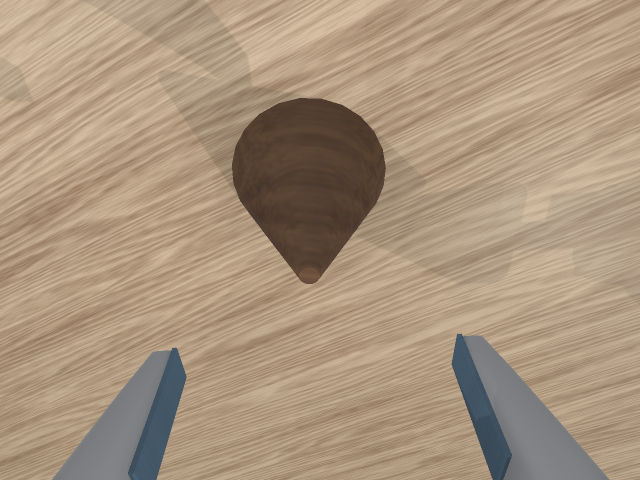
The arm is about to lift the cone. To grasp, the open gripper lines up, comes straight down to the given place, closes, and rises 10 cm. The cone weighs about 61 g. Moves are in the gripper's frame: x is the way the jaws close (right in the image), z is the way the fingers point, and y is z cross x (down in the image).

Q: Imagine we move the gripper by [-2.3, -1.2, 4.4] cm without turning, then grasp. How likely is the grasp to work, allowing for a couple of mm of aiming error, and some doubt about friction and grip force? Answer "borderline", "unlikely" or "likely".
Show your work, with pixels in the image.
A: Open fingertips: [140, 245] and [356, 234]
Their height above the table: 5.0 cm
Way in: clear.
The fingers overlap it by 2.3 cm from their tips.
Width at the pads: 2.5 cm
Once gripped, the pads press on it about 25° from head-on.
Weight: about 61 g
Center of mass: [309, 196], 0.1 cm horizontally from the middle of where it's gripped
The pads can hold that.
Answer: likely

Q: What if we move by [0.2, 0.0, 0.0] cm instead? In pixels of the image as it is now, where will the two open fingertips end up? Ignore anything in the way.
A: [189, 361] and [460, 348]

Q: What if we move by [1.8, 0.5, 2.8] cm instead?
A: [258, 305] and [481, 294]

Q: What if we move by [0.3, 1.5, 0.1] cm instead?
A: [205, 392] and [457, 380]

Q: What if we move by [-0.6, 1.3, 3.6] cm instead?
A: [199, 308] and [405, 298]

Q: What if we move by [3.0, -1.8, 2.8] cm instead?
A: [286, 250] and [531, 237]

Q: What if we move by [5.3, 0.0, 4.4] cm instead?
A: [354, 262] and [562, 251]

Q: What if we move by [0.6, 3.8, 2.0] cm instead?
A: [235, 386] and [441, 376]

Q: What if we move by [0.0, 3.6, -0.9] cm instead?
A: [201, 461] and [446, 450]
